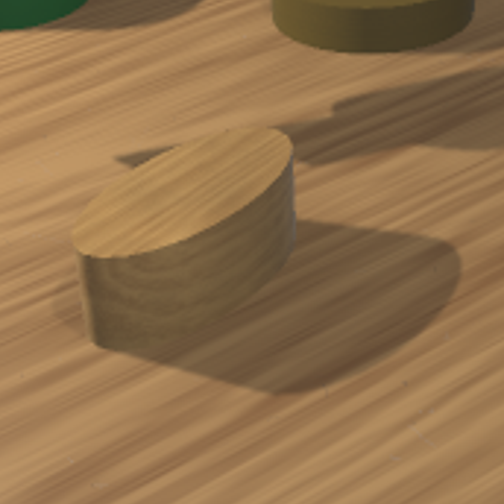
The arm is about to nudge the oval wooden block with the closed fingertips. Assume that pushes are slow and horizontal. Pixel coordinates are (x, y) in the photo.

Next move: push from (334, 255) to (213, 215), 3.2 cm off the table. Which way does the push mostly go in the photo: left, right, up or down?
left

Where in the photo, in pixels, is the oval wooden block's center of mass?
(190, 234)

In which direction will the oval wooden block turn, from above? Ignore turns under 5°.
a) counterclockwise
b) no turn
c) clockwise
b
